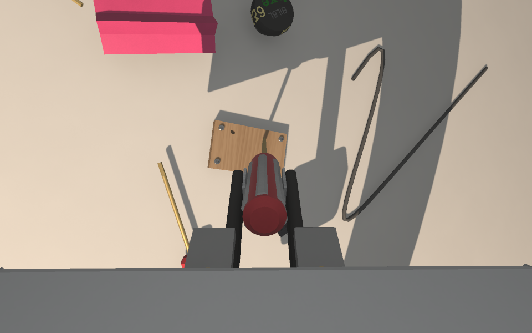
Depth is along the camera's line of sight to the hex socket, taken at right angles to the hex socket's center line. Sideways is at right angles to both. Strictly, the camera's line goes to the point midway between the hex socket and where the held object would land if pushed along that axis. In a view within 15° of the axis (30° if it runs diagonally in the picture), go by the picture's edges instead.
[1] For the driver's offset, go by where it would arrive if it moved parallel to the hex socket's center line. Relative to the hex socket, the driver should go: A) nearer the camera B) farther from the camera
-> A
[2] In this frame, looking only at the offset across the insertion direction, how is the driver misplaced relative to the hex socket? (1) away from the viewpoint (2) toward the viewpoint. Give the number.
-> 1
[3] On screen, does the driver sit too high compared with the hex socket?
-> No
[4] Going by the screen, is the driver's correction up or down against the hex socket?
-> The correction is up on the screen.
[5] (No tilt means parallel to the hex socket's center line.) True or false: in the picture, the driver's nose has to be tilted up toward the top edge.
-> False
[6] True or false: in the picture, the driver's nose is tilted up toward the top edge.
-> True
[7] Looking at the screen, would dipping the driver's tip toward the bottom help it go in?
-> Yes
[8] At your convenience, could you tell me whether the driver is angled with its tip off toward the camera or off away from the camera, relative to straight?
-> Away
